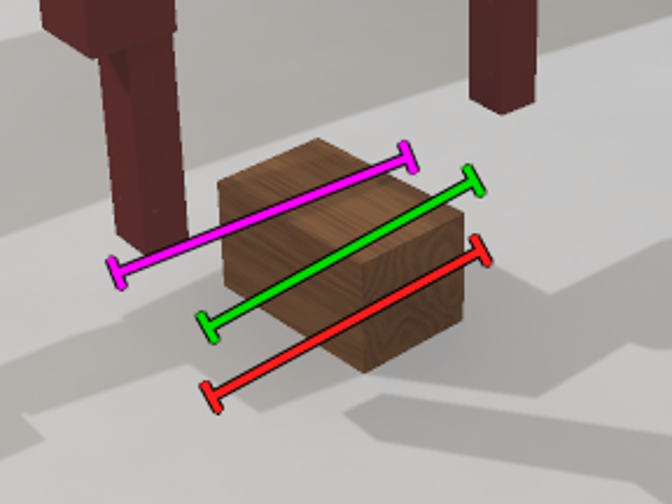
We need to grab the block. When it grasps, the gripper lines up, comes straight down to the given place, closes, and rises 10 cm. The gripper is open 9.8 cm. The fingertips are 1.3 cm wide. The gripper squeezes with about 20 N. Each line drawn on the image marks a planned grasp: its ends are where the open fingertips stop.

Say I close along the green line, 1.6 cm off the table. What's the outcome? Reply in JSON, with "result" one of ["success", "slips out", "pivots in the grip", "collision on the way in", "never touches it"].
{"result": "success"}
